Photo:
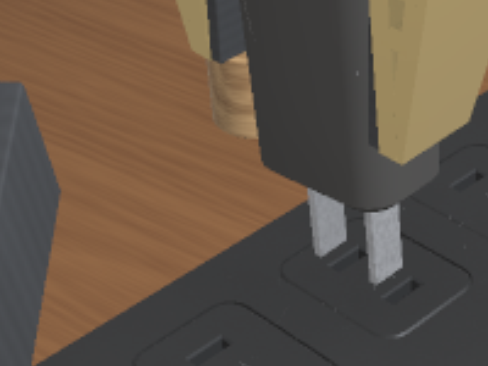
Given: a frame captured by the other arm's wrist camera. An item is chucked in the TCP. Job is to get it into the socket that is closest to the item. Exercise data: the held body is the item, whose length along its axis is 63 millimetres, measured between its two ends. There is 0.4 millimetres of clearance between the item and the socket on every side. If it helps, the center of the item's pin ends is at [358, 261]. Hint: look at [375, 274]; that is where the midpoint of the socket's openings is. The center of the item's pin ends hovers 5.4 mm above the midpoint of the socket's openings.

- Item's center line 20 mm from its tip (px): [349, 160]
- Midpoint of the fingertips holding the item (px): [325, 84]
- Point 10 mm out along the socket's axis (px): [374, 227]
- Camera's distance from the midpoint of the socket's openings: 23.0 cm
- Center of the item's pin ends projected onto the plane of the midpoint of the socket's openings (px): [359, 286]
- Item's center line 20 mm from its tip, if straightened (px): [355, 163]
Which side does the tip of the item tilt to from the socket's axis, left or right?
Right
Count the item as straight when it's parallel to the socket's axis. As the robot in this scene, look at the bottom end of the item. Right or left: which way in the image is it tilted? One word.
right
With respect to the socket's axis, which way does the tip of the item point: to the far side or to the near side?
Near side
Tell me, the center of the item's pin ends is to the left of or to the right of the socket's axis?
Left
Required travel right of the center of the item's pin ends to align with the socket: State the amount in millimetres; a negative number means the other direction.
+3
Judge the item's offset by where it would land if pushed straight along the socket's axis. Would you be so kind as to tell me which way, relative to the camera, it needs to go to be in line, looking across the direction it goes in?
Away from the camera
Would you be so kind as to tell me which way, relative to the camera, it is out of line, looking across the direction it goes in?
Toward the camera
